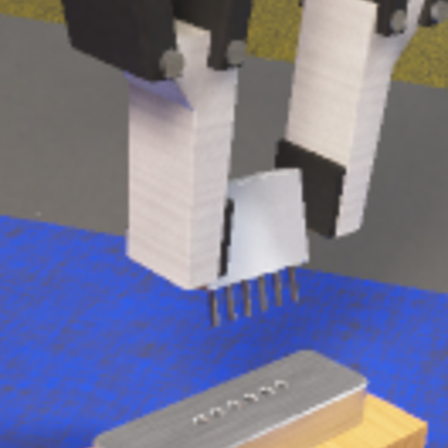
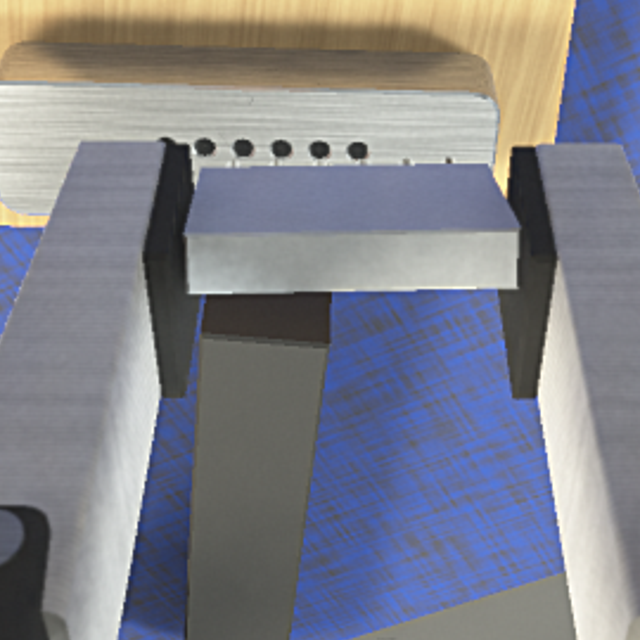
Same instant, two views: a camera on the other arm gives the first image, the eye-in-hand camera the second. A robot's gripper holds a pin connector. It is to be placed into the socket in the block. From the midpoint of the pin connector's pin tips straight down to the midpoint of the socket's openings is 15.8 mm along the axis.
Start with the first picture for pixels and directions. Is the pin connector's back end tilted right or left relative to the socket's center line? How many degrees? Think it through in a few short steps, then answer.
Leading end at [255, 312]
20 mm back along its center line: [245, 224]
If it were straight, that would be at [261, 230]
The difference has a component of 16.4 px left
At about 4.6 px/mm, that's 16.4 / 4.6 = 3.6 mm
Its back end leans asin(3.6 / 20) = 10° that way, so its leading end points right
So: 10° left

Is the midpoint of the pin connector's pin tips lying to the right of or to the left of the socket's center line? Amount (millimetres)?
1.4 mm right

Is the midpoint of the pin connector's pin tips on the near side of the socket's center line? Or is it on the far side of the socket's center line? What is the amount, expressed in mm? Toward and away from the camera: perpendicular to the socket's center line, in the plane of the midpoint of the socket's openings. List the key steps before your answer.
The first picture: leading end at [255, 312], socket at [242, 402]
The second picture: leading end at [341, 166], socket at [262, 149]
Let g be the gap along the axis, d the offset away from the first picture's camera, and s the offset to the right in the first picture
s ≈ 1.4 mm
In the first picture it looks 20.3 mm out along the axis: 0.86 g + 0.51 d = 20.3
In the second picture it looks 0.9 mm out along the axis: 0.55 g - 0.64 d + 0.53 s = 0.9
Solving: g = 15.7 mm, d = 13.3 mm
So: 13.3 mm to the far side

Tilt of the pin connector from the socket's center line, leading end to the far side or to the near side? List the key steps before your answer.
If it were straight, the pin connector would be seen about 64° from end-on
It's seen about 77° from end-on
Its back end leans 77 - 64 = 13° to the far side, so its leading end points to the near side
So: Near side

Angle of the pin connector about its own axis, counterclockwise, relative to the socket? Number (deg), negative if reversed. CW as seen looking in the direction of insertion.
+1
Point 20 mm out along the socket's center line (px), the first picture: [248, 321]
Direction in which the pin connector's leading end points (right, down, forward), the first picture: [0.11, 0.94, 0.31]
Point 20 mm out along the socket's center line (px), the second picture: [251, 241]
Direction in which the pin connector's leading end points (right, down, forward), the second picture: [-0.05, -0.30, 0.95]
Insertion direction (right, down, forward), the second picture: [0.00, -0.56, 0.83]
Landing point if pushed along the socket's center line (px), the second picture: [342, 98]
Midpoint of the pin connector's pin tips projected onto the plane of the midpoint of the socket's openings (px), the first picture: [251, 373]
